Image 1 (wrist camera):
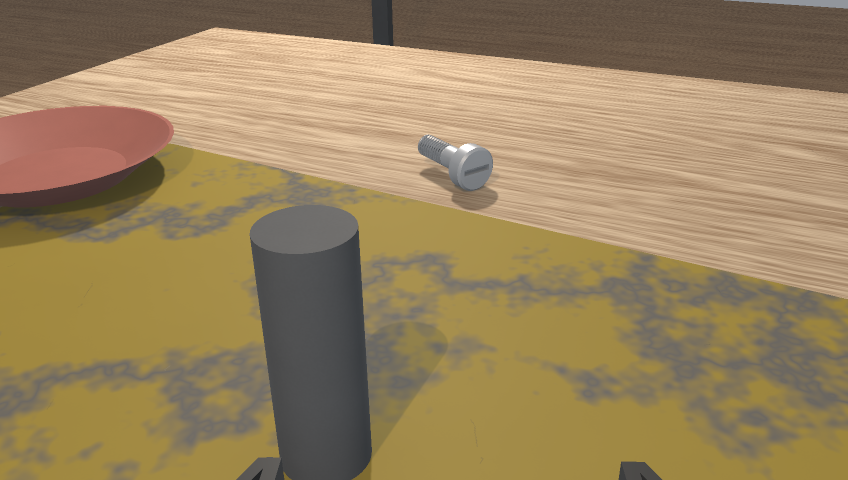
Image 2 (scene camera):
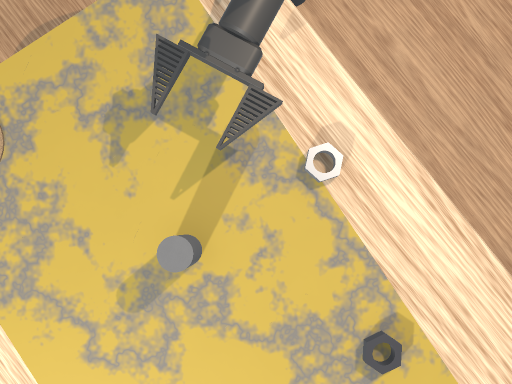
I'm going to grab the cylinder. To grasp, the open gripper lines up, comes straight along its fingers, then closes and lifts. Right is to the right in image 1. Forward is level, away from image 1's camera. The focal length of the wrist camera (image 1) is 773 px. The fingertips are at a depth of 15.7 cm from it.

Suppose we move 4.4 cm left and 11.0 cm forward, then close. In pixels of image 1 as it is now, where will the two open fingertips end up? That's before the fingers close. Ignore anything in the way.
(205, 228) and (411, 229)

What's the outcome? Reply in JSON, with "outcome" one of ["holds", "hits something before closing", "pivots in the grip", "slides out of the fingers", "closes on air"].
{"outcome": "holds"}
